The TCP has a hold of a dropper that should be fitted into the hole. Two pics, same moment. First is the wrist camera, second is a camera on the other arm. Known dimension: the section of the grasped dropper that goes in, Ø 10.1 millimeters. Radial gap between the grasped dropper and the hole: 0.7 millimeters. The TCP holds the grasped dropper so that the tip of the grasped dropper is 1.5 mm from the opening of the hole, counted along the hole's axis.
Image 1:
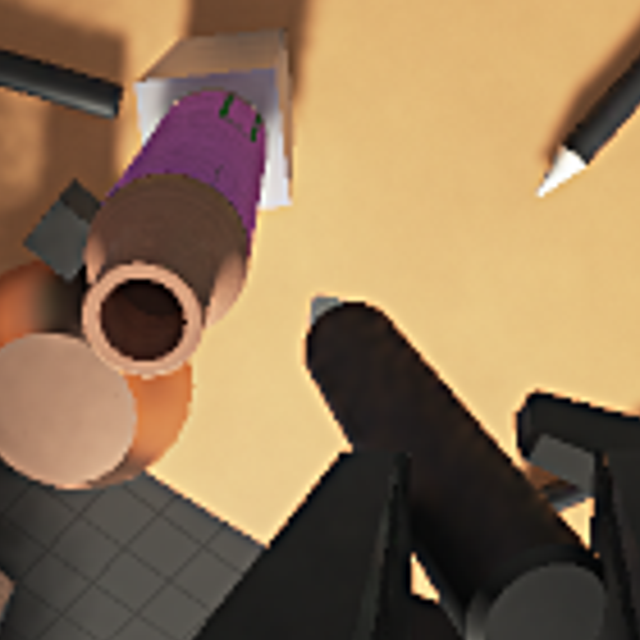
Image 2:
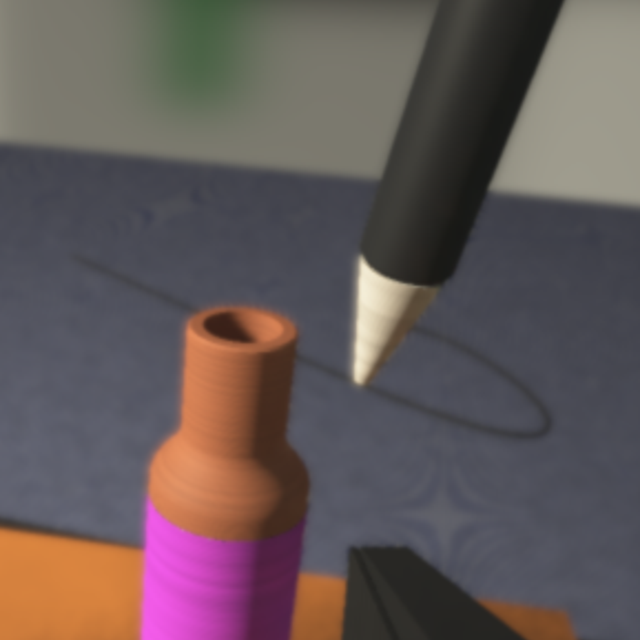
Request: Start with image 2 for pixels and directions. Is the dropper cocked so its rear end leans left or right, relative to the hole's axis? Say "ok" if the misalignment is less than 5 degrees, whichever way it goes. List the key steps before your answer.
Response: Tip at [362, 380]
30 mm back along its center line: [445, 151]
If it were straight, that would be at [400, 135]
The difference has a component of 43.3 px right
At about 9.66 px/mm, that's 43.3 / 9.66 = 4.5 mm
Its rear end leans asin(4.5 / 30) = 9° that way, so its tip points left
Final answer: Right
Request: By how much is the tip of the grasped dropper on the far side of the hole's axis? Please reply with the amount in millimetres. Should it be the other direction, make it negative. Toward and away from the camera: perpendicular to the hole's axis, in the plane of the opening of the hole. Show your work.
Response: Image 2: tip at [362, 380], hole at [242, 326]
Image 1: tip at [319, 301], hole at [142, 320]
Let g be the gap along the axis, d the offset away from image 2's camera, and s the offset to the right in image 2
s ≈ 16.4 mm
In image 2 it looks -5.4 mm out along the axis: 0.92 g + 0.39 d - 0.03 s = -5.4
In image 1 it looks 19.9 mm across the axis (right is positive): -0.97 d + 0.25 s = 19.9
Solving: g = 1.6 mm, d = -16.3 mm
Final answer: -16.3
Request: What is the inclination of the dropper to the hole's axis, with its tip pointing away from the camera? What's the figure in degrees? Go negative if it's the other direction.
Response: 8
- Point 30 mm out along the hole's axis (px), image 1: [103, 424]
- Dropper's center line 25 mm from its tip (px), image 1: [368, 373]
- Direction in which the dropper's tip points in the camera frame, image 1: [-0.35, -0.25, 0.90]
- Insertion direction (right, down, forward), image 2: [-0.03, 0.90, 0.44]
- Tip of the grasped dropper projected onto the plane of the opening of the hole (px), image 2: [360, 390]
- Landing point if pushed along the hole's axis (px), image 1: [318, 297]
